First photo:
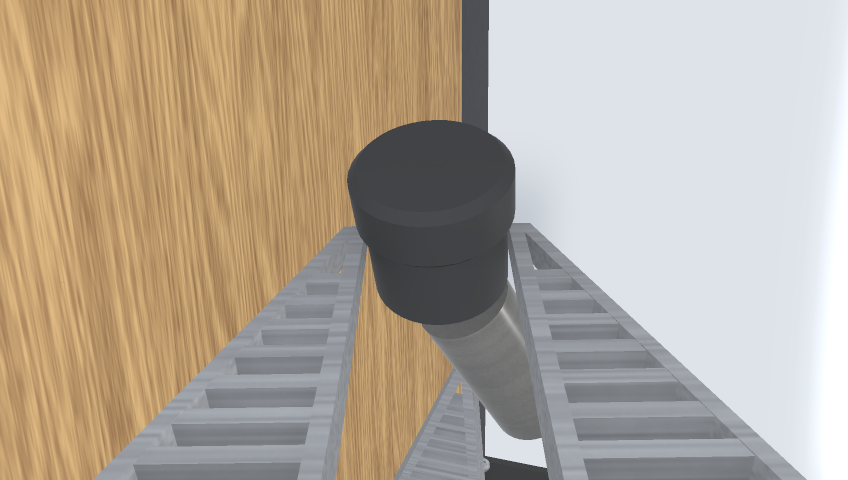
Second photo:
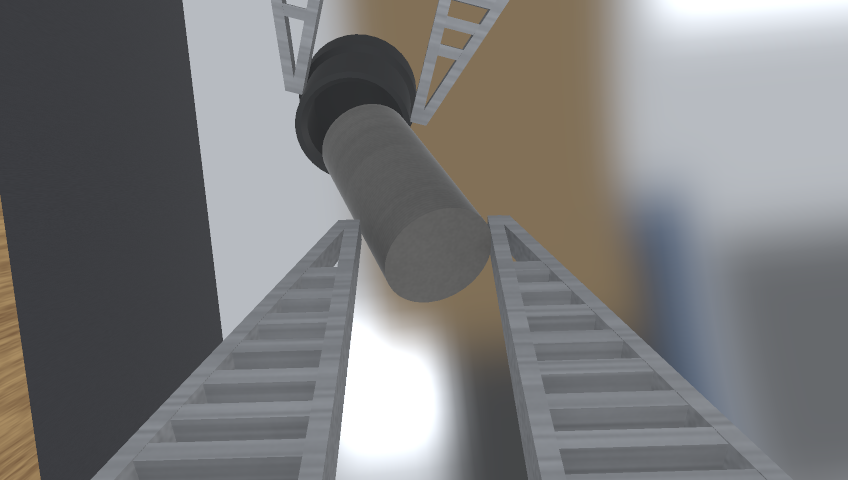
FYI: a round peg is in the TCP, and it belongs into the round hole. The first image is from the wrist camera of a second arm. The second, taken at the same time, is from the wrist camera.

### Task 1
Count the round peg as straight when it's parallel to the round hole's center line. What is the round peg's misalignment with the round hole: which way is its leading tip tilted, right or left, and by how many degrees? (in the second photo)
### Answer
Left, 21 degrees

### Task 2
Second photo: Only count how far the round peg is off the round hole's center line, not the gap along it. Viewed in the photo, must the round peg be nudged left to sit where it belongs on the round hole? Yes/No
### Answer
Yes

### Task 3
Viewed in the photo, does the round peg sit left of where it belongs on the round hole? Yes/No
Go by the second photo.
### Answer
No

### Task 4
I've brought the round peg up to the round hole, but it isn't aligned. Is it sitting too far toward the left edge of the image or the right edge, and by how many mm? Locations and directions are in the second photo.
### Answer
The right edge, 4 mm
